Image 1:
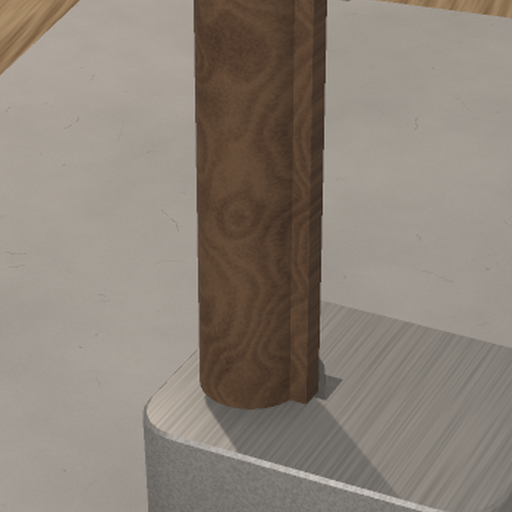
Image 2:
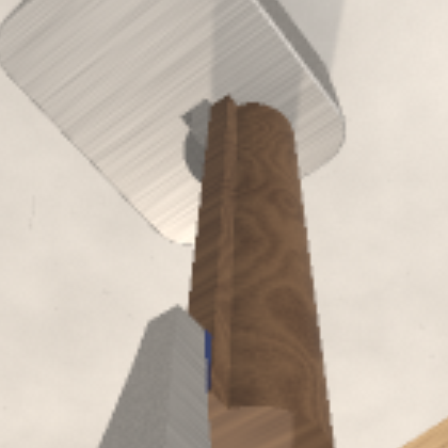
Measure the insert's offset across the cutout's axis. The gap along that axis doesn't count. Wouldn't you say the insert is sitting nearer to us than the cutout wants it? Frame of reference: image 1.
Yes

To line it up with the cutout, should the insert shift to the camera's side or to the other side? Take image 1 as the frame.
the other side

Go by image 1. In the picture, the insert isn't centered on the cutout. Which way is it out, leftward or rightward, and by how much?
Leftward, 3.7 mm

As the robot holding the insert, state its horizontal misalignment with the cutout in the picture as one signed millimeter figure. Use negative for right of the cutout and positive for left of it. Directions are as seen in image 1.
+3.7 mm

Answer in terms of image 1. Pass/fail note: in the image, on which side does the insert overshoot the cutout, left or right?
Left
